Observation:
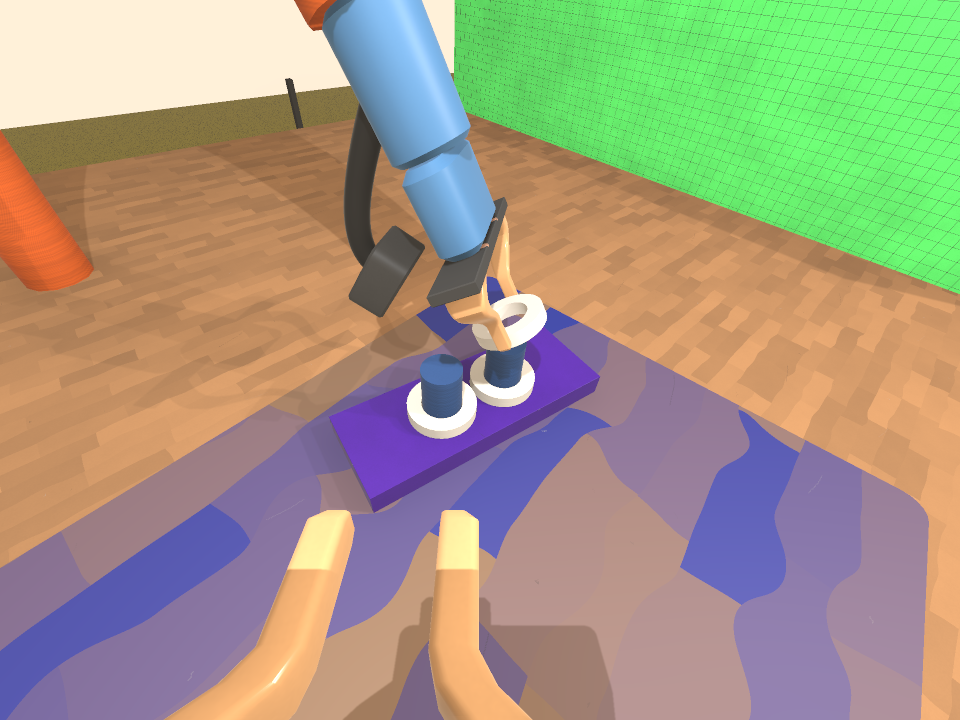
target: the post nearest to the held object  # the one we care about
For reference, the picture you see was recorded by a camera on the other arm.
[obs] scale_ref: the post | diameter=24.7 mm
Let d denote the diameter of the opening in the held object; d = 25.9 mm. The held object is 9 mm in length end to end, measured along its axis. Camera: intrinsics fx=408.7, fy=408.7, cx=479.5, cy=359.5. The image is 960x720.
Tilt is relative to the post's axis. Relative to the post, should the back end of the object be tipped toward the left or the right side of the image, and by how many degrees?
Toward the right side, 28 degrees
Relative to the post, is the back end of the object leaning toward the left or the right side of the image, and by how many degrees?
Toward the left side, 28 degrees
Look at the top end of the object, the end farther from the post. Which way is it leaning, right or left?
Left
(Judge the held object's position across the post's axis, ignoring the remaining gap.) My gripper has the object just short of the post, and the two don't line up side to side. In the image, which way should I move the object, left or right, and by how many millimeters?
Left, 1.5 mm
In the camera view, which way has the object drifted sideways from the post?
To the right
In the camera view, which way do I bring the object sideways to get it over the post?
To the left
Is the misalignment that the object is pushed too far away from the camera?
No
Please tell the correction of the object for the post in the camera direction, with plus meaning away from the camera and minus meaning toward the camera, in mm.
+2.7 mm
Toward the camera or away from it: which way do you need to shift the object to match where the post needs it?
Away
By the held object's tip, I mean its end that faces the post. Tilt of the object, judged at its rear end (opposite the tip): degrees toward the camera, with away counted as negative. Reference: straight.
-6°
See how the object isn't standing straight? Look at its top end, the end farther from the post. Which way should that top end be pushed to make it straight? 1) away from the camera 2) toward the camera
2
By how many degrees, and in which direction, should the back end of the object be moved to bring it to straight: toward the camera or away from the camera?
6°, toward the camera
